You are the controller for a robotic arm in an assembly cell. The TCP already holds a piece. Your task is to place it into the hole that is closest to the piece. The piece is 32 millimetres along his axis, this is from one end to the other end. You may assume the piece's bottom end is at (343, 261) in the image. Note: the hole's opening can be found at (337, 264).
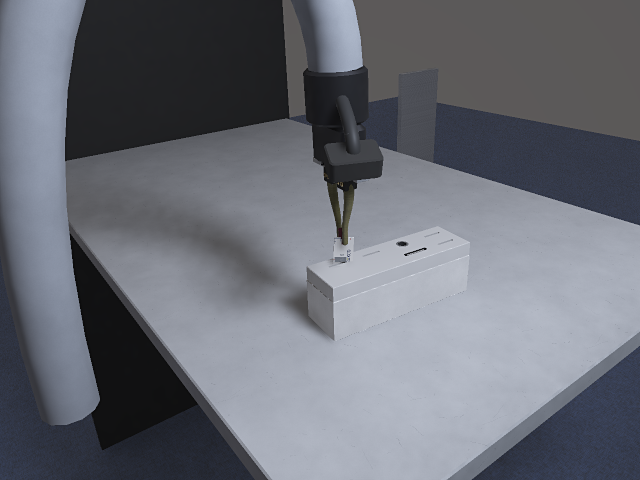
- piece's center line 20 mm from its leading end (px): (343, 246)
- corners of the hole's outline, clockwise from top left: (328, 266), (345, 260), (347, 262), (329, 267)
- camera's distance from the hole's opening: 65.0 cm
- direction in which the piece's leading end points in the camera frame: [-0.03, 0.93, 0.37]
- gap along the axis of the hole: 1.9 mm
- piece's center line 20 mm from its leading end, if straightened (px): (342, 246)
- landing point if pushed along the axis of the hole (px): (343, 262)
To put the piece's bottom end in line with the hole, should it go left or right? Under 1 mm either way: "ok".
left
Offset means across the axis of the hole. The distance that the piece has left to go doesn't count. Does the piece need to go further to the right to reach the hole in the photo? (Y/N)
N
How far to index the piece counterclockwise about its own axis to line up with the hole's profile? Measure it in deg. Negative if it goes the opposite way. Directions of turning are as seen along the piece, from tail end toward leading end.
26
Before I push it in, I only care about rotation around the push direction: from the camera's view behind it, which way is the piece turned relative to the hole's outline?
Clockwise
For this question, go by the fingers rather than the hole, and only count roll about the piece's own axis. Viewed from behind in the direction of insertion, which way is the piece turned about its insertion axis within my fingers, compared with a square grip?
Clockwise
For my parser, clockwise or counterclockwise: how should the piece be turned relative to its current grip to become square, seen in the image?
counterclockwise
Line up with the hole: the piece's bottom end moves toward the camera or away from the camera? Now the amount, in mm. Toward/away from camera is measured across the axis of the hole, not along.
Unclear from this view: somewhere between 8.0 mm toward and 3.0 mm away. A closer look or another angle would help.
